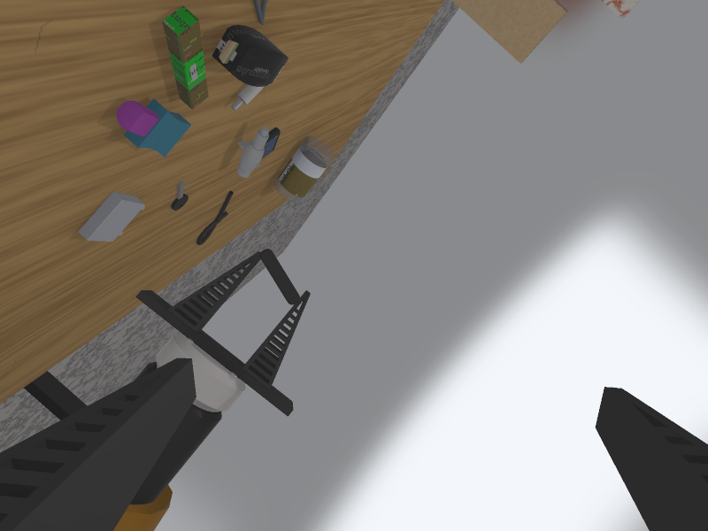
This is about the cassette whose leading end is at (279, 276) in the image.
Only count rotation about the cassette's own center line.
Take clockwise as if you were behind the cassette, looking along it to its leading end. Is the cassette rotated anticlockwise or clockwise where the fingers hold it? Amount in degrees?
19 deg anticlockwise
